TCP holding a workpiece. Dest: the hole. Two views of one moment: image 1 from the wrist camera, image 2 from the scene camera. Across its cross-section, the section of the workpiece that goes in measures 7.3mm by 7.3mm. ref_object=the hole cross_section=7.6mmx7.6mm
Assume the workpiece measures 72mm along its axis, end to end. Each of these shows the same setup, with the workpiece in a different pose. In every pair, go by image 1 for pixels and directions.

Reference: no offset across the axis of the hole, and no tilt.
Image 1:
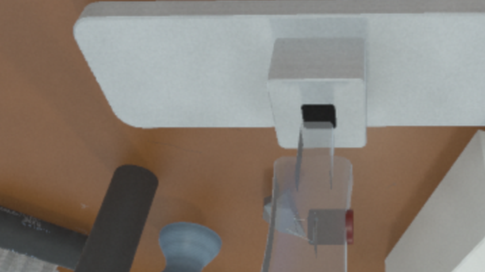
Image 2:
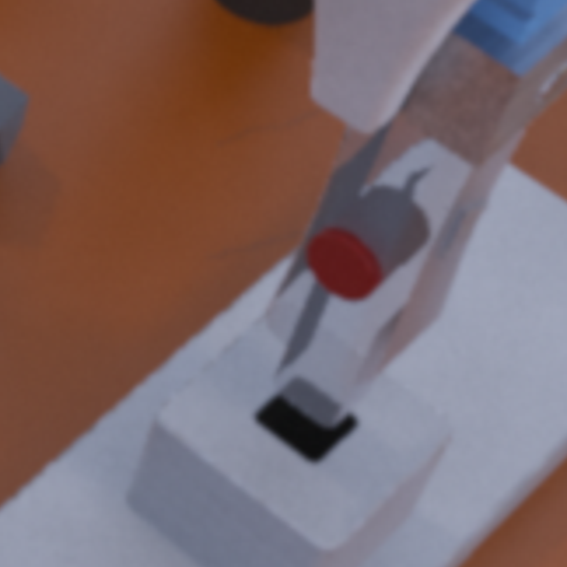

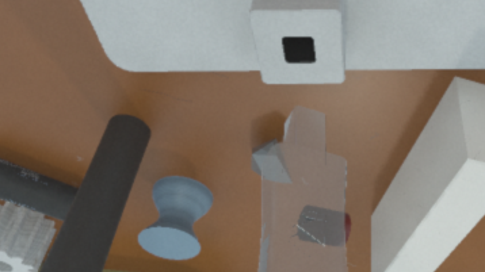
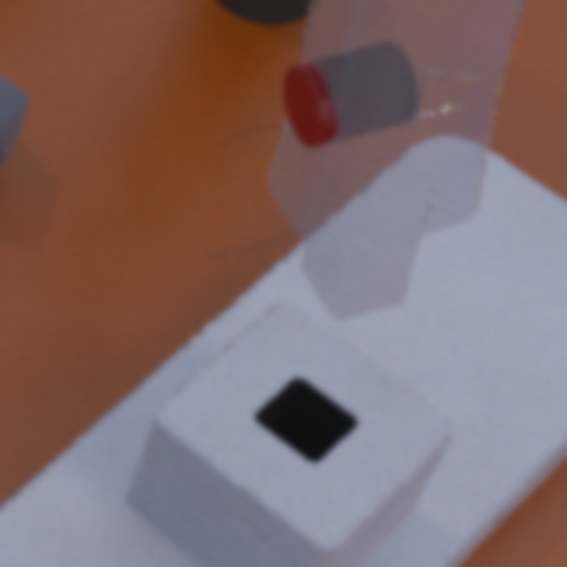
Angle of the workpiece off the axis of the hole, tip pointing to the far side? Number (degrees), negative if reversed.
-5

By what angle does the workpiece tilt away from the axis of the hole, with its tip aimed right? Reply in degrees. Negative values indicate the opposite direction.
-4

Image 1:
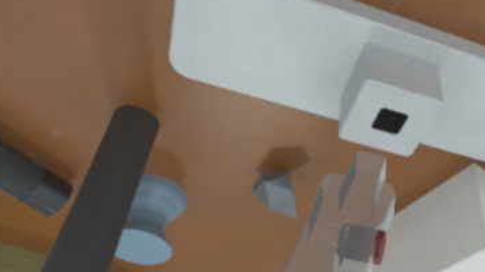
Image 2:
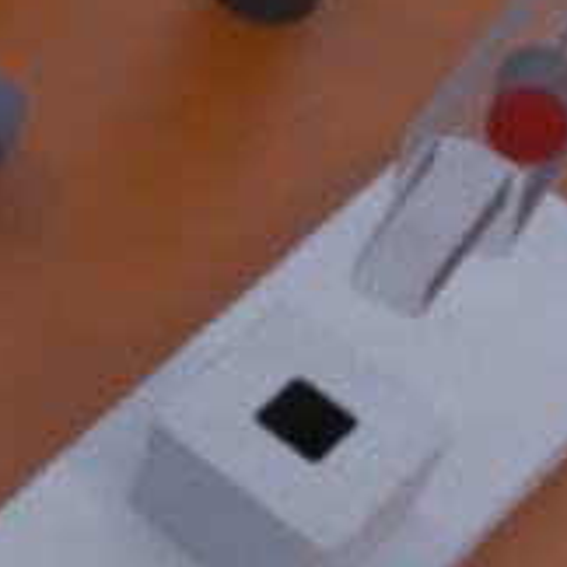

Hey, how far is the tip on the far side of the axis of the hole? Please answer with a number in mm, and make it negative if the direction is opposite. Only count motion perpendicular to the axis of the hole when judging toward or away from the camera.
-2.2

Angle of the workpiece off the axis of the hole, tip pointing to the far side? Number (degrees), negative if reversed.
11

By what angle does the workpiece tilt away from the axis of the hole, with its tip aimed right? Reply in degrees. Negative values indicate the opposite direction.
13

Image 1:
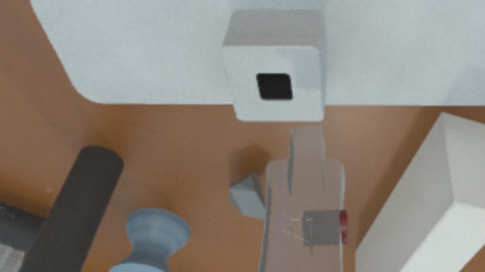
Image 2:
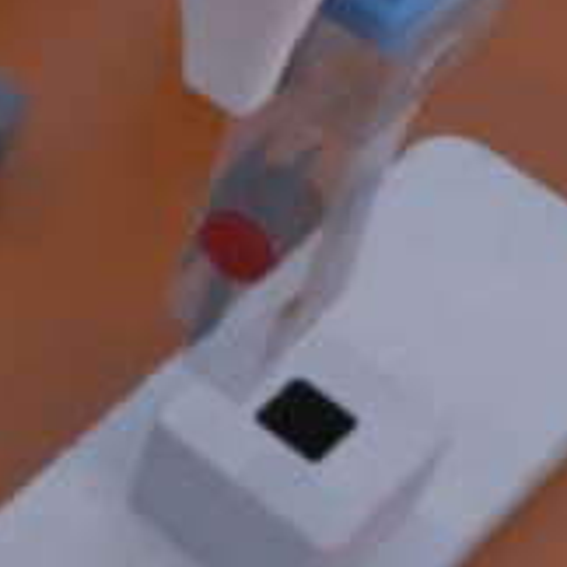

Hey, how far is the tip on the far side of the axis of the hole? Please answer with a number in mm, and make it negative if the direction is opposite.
4.2

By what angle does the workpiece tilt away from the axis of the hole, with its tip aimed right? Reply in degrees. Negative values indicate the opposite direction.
-3

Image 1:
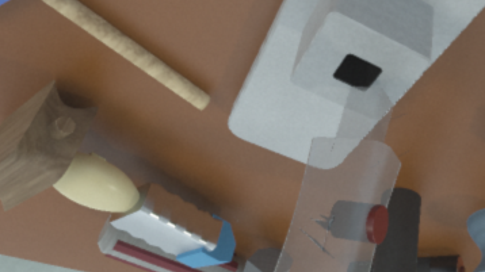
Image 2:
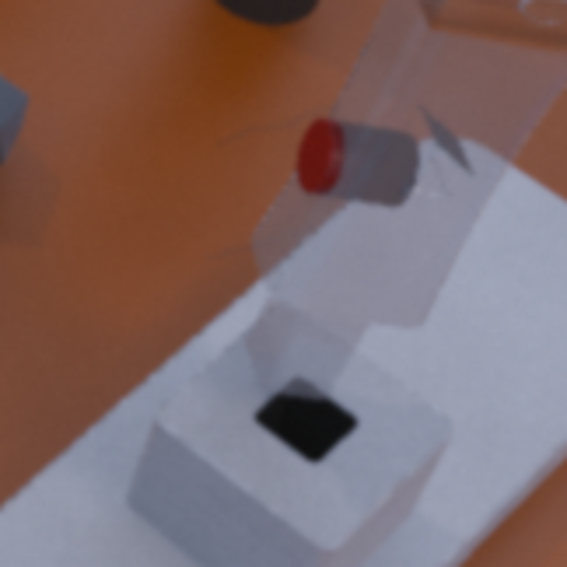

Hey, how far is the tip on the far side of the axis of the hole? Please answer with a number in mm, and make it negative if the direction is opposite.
1.7

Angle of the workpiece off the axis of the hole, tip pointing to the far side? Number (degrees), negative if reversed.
-14

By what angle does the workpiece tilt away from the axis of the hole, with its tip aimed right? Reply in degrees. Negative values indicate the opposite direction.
6

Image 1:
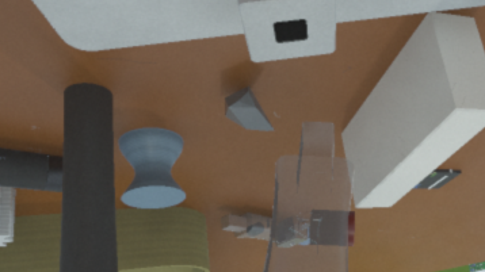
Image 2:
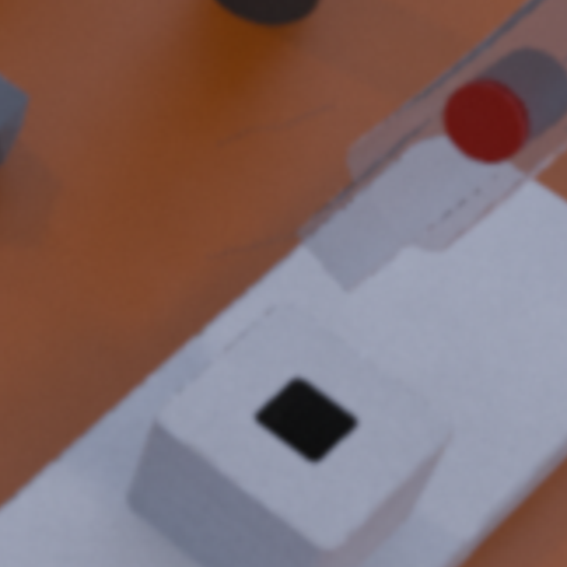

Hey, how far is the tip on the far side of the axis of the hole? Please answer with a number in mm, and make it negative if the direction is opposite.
2.8

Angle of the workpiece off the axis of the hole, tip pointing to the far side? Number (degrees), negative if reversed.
18

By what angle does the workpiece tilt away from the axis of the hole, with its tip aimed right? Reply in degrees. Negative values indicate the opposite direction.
11
